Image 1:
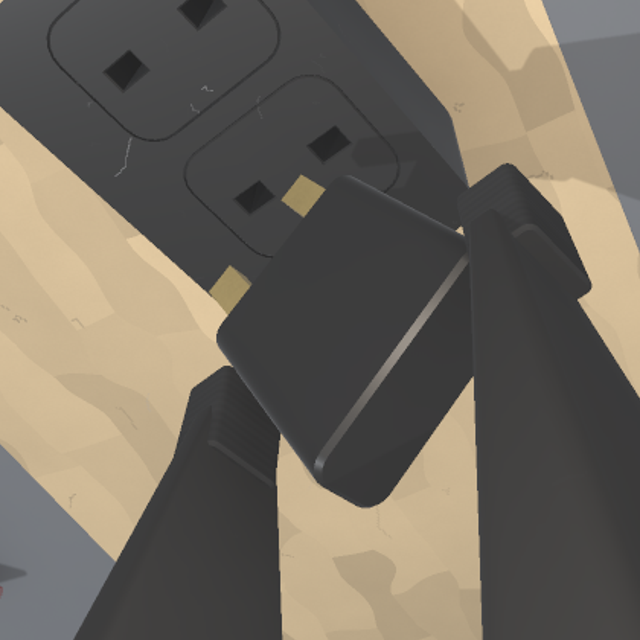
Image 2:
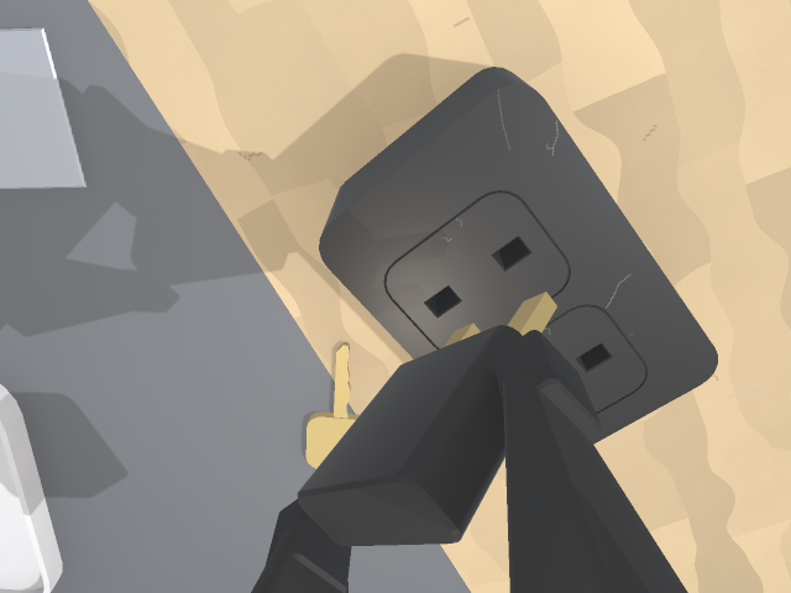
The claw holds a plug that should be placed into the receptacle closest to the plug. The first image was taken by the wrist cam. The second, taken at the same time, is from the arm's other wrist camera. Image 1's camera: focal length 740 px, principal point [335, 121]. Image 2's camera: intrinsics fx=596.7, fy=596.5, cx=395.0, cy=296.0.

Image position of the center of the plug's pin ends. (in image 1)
[261, 236]
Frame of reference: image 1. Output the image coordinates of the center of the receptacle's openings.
[291, 172]
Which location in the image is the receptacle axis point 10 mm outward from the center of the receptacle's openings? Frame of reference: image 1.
[287, 196]
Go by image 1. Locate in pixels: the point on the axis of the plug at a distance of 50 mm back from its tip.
[402, 357]
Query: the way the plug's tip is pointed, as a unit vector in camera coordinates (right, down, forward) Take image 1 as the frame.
[-0.47, -0.19, 0.86]
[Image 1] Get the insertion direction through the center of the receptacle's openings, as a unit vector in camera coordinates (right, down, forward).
[0.03, -0.45, 0.89]
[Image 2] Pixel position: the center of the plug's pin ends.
[503, 317]
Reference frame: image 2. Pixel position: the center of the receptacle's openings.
[476, 278]
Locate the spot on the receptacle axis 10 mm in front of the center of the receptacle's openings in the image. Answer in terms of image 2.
[480, 295]
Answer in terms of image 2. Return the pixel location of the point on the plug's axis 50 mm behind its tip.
[386, 489]
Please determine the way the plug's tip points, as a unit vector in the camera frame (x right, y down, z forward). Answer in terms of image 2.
[0.52, -0.56, 0.65]
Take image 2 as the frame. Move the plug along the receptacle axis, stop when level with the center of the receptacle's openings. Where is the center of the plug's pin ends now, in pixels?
[491, 275]
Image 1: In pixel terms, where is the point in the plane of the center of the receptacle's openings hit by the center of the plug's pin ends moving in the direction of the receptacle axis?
[273, 176]
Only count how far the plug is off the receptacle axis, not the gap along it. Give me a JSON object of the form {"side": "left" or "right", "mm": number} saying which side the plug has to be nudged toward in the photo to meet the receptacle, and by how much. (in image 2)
{"side": "left", "mm": 4}
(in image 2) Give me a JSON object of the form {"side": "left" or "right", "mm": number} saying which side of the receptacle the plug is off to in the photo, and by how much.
{"side": "right", "mm": 4}
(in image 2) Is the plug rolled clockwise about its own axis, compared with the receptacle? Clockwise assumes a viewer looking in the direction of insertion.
No
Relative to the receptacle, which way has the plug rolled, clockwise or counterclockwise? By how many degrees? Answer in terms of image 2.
Counterclockwise, 3°
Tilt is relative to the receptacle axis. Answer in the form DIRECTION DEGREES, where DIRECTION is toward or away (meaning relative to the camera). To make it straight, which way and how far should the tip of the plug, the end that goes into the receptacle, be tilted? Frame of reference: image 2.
away 4
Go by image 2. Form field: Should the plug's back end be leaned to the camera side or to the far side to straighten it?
The back end should be leaned 4° to the camera side.
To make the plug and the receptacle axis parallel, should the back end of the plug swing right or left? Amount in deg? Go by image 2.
Right, 32°
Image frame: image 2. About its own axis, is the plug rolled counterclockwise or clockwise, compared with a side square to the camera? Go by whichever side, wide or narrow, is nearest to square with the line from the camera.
Clockwise
